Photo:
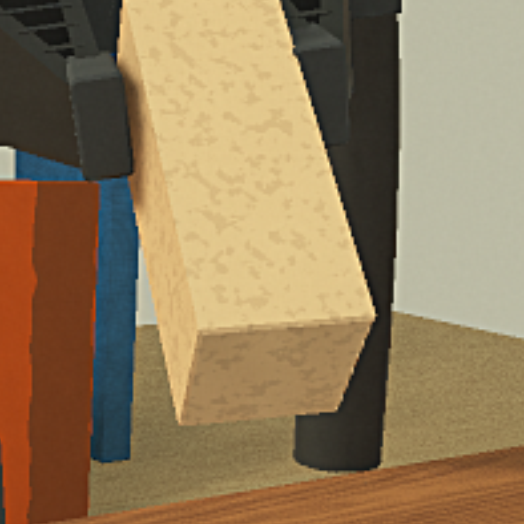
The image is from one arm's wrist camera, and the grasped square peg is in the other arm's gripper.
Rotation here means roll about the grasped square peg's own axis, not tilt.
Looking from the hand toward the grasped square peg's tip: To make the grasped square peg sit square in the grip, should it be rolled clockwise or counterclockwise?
Clockwise

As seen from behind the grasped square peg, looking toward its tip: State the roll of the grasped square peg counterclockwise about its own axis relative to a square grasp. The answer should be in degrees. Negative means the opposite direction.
+7

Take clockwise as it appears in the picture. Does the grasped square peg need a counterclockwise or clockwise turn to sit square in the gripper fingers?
Counterclockwise

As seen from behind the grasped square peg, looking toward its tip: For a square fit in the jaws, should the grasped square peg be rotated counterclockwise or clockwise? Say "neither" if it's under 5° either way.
Clockwise
